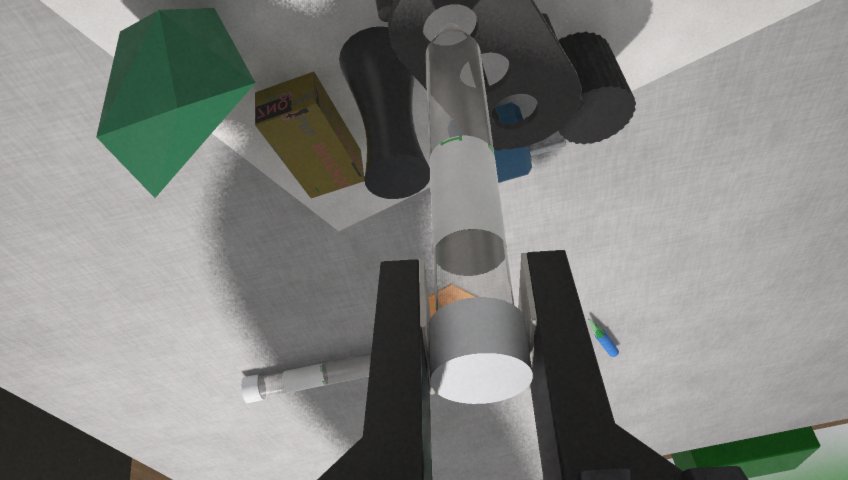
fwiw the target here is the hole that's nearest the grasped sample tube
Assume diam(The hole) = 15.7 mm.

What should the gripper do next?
Tilt the grasped sample tube's back end 6 degrees right and 7 degrees away from the camera, pivoting on its tip. Then push it straight in.

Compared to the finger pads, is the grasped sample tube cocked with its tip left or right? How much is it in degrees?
0 degrees

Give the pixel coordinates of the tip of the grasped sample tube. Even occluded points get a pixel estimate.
(450, 28)

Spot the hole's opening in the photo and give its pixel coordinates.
(450, 28)

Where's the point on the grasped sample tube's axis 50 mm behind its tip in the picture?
(461, 148)

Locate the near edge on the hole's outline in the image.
(444, 5)

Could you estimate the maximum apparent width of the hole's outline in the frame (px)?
56 px

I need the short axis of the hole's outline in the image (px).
45 px

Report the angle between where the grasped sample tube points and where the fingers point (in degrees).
0 degrees

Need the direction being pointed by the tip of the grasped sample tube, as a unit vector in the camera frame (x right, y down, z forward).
[-0.02, -0.76, 0.65]

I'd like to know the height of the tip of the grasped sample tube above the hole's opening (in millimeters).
0.4 mm

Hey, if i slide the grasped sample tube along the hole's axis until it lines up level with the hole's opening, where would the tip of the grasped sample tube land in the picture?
(450, 27)
